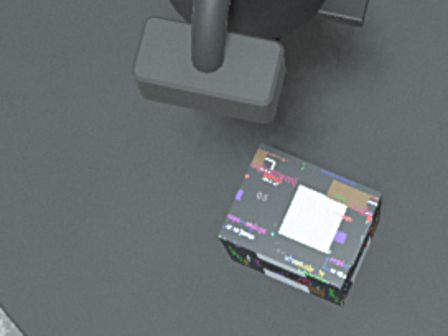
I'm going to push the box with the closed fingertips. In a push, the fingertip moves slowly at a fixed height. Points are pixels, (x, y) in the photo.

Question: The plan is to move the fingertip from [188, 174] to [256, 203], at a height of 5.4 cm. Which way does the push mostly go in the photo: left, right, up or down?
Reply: right

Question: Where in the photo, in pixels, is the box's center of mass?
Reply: [303, 228]

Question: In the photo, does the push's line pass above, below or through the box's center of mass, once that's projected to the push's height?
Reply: Through it

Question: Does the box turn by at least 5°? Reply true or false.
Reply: false
